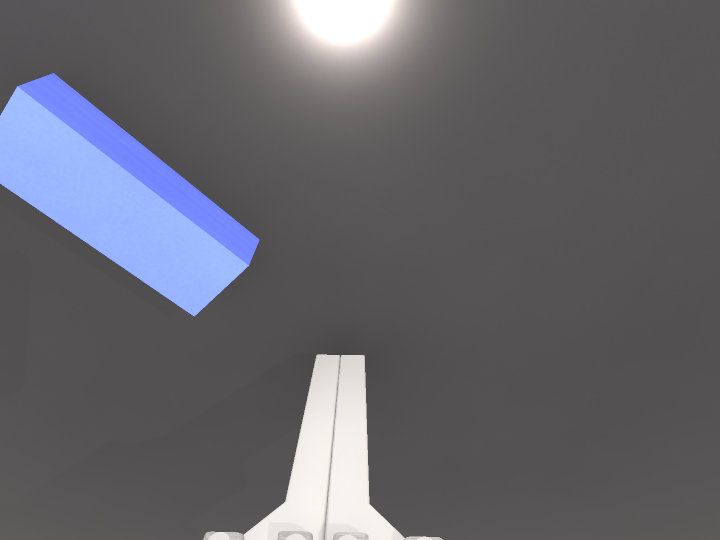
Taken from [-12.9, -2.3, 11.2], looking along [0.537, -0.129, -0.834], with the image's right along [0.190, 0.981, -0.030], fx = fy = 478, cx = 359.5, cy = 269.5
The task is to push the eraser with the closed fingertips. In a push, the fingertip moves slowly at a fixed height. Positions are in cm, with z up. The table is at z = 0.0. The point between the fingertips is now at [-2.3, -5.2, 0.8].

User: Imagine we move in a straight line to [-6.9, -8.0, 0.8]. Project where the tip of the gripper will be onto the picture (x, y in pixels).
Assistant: [204, 270]

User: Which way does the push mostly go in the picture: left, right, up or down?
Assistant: left

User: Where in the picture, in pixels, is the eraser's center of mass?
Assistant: [130, 205]

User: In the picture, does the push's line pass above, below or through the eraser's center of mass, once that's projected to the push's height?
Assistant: Through it

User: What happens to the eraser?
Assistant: It slides along with almost no turn.

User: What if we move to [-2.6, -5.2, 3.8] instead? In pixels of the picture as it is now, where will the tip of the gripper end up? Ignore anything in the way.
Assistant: [331, 458]
